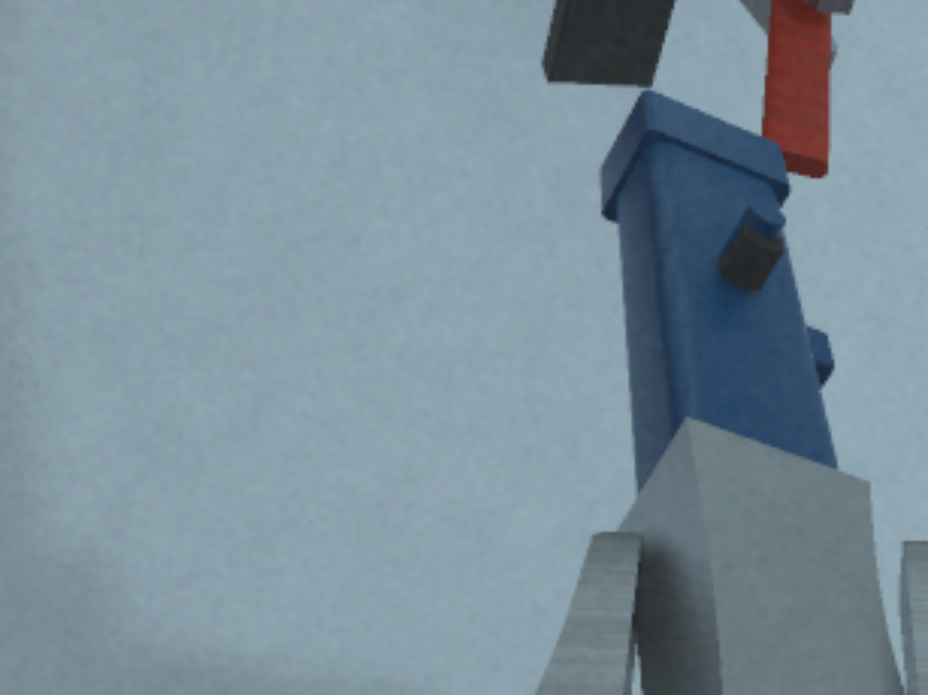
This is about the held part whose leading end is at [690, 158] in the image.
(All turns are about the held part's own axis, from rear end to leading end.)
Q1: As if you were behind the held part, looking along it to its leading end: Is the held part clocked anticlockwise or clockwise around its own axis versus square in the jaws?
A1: clockwise
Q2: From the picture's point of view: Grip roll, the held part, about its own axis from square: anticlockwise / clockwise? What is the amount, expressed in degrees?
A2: clockwise, 26°
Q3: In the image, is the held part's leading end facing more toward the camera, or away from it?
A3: away
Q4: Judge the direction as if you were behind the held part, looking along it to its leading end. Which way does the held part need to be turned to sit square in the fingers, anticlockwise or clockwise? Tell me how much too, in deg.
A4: anticlockwise, 26°
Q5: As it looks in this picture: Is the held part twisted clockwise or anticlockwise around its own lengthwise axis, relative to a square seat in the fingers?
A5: clockwise
